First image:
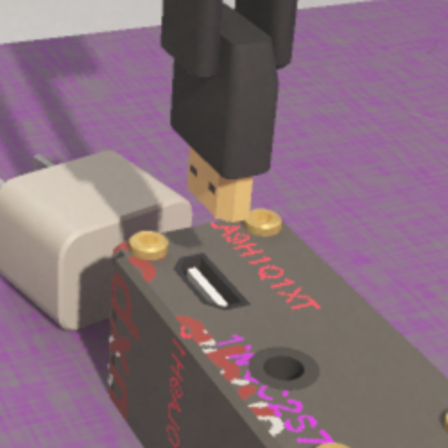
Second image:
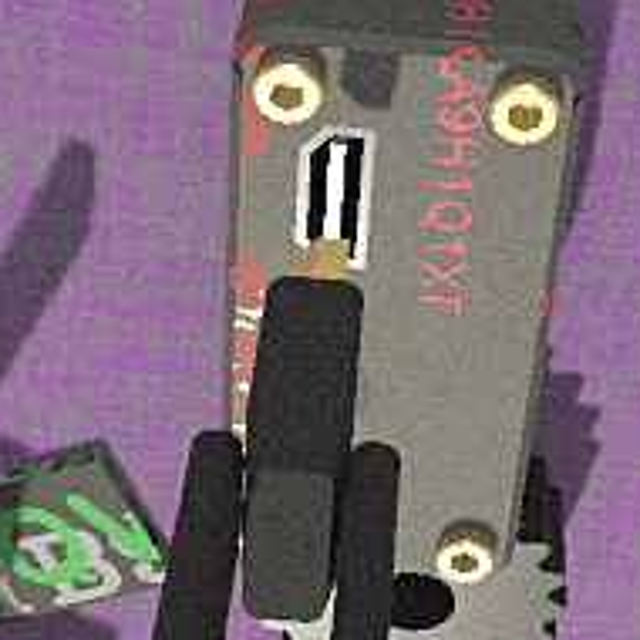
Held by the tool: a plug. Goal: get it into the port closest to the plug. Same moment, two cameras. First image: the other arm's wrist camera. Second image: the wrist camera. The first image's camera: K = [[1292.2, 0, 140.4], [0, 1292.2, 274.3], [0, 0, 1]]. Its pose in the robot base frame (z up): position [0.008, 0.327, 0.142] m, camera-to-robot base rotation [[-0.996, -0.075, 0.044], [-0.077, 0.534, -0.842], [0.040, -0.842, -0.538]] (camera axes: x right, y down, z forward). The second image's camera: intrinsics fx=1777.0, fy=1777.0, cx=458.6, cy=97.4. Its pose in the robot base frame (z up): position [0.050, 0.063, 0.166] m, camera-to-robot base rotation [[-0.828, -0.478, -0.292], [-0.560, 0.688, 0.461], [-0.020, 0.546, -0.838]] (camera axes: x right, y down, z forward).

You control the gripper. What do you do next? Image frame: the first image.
It's lined up and straight, so guide it straight in.
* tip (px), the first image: (213, 201)
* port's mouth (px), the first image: (207, 282)
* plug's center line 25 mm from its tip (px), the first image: (226, 48)
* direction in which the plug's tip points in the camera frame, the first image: [-0.04, 0.84, 0.54]
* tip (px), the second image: (320, 298)
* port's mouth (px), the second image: (333, 197)
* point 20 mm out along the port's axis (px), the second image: (315, 336)
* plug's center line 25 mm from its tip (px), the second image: (292, 509)
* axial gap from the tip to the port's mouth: 14.8 mm
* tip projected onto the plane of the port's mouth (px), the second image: (333, 198)
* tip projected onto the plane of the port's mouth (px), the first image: (207, 282)

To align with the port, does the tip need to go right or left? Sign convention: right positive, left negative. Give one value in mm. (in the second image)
0.0
